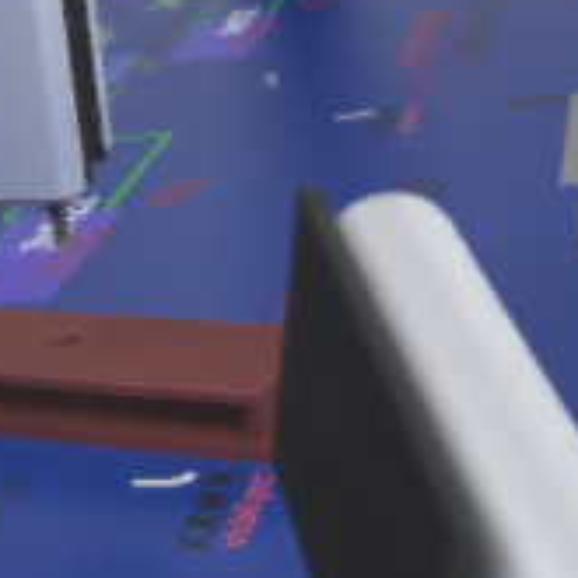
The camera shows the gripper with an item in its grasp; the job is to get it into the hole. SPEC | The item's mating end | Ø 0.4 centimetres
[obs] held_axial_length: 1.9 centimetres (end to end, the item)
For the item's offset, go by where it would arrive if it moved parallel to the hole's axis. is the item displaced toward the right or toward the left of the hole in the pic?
toward the right
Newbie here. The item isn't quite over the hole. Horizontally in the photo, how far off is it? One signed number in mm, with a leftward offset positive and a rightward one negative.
-3.4 mm
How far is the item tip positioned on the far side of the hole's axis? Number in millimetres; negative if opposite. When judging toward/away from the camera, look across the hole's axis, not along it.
5.5
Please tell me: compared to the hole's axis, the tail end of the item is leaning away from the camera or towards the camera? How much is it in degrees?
Can't tell exactly from this view: somewhere between 22° towards and 18° away. A closer look or another angle would help.
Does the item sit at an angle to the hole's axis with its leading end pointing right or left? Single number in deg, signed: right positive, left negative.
3
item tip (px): (64, 246)
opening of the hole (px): (63, 339)
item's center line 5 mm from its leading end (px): (58, 221)
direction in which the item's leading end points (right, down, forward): [0.24, 0.97, 0.02]
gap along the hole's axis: 16.0 mm
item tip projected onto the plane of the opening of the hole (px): (79, 326)
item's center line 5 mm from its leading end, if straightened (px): (60, 221)
